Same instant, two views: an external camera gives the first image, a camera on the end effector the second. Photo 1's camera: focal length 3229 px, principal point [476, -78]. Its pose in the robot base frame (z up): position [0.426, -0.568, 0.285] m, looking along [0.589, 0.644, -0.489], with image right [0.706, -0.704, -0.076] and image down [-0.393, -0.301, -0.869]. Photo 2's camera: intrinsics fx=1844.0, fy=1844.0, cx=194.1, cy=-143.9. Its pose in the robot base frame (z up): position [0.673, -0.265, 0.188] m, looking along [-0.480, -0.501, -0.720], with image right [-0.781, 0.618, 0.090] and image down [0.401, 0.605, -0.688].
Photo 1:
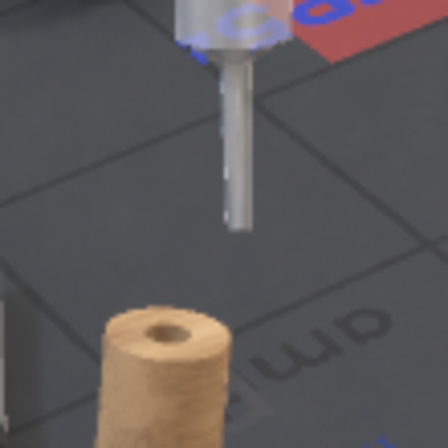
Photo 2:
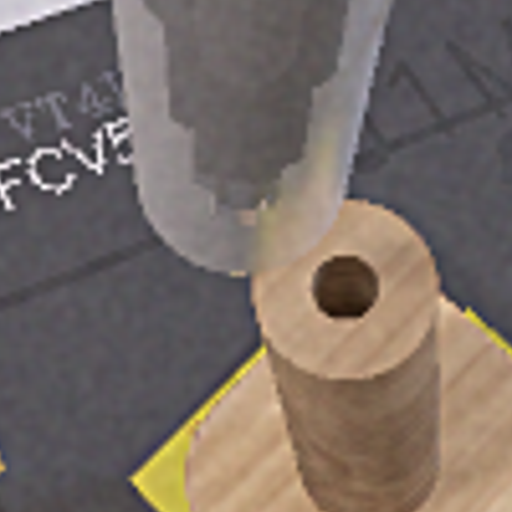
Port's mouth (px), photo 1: [168, 334]
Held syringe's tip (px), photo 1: [240, 226]
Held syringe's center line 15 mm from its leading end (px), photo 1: [236, 103]
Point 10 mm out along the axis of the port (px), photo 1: [174, 256]
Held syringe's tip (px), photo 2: [237, 256]
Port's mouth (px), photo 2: [345, 287]
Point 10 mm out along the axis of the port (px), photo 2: [338, 243]
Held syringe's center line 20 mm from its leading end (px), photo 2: [240, 182]
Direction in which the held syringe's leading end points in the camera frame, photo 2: [0.01, 0.43, 0.90]
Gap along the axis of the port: 13.3 mm
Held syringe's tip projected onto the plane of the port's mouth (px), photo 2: [252, 314]
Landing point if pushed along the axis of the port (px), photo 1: [230, 330]
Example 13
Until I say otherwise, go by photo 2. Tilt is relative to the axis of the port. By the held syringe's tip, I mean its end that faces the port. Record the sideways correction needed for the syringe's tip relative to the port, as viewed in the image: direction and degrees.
Right, 4.8°
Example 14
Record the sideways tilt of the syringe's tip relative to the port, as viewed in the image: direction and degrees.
Left, 4.8°
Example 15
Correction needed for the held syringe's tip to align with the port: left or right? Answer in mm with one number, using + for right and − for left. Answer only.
7.7
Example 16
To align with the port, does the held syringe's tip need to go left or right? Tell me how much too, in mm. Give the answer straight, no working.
7.7 mm right
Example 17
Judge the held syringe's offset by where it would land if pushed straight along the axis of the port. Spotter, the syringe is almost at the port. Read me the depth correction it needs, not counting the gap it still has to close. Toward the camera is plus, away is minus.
-0.7 mm
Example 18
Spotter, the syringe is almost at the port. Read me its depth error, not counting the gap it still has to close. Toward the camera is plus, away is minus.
+0.7 mm
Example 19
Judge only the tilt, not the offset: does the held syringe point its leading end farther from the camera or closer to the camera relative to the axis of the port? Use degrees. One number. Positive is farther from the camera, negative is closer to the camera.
7.6
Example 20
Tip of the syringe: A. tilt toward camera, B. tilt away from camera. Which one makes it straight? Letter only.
A
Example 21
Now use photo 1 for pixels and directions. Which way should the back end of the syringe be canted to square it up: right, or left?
It should be canted right.
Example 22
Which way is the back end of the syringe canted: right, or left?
It's canted left.
